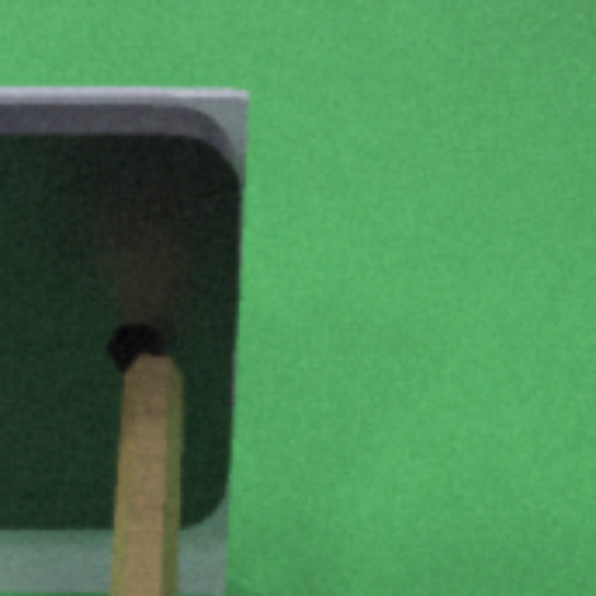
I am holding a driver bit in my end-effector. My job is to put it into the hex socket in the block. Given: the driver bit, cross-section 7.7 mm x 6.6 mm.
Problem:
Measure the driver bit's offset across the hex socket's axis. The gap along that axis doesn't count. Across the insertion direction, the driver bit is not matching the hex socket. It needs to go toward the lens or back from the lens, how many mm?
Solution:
Toward the lens, 1.0 mm.
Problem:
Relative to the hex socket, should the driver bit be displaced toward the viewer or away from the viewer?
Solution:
Toward the viewer
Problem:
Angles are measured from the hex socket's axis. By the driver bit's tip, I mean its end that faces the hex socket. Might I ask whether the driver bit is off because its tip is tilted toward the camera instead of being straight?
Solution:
Yes
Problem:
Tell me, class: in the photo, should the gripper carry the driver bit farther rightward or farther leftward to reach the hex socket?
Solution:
It should carry it farther leftward.
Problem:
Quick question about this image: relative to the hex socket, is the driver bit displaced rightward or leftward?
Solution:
It's displaced rightward.
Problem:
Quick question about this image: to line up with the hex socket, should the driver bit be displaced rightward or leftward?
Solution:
It should be displaced leftward.
